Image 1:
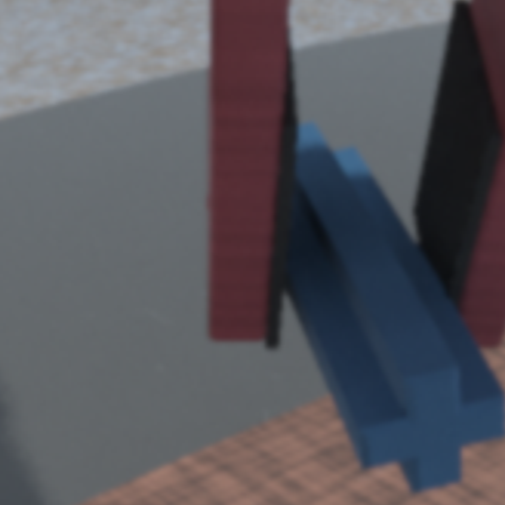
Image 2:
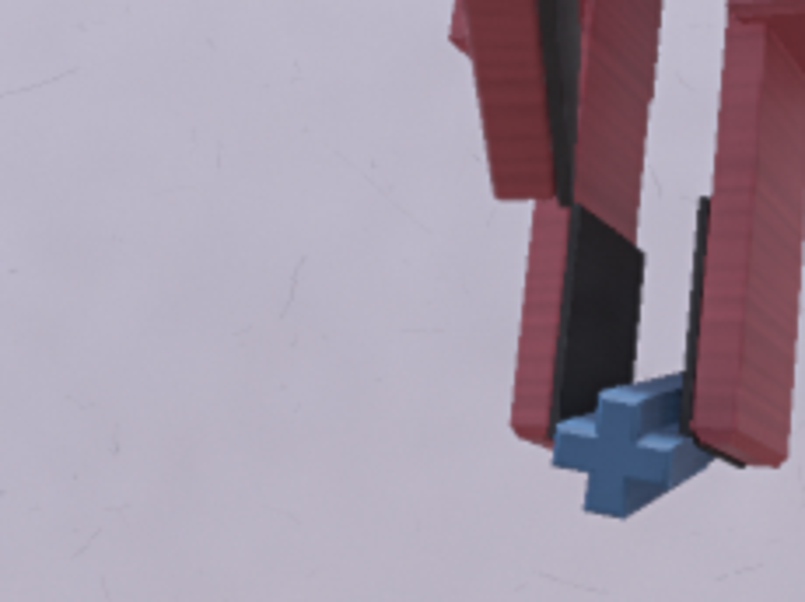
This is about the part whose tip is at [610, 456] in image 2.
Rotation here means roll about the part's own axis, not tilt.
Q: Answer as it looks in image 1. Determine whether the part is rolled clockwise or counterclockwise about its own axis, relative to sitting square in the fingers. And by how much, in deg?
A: counterclockwise, 10 deg
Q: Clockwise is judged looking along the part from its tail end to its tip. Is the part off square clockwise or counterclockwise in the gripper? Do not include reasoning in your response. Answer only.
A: counterclockwise
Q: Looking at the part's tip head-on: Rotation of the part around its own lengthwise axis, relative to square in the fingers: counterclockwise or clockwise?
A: clockwise
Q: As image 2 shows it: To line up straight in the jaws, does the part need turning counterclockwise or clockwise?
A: counterclockwise
